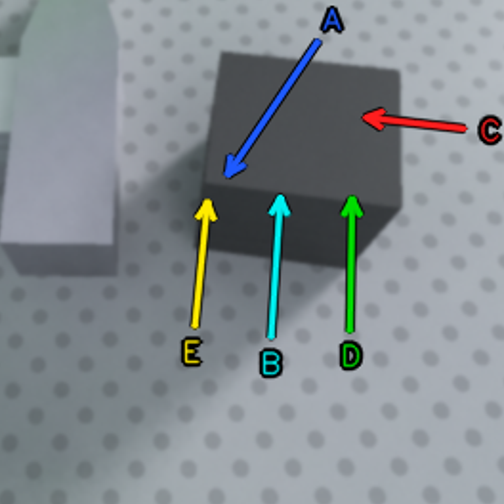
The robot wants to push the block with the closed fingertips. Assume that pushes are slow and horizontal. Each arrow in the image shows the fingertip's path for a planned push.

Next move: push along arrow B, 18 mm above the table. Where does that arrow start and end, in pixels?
From (271, 336) to (280, 197)

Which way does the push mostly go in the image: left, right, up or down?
up

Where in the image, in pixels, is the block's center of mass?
(288, 166)

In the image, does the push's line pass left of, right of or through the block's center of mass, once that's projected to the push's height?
Through it

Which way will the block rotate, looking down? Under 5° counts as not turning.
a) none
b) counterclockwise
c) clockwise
a
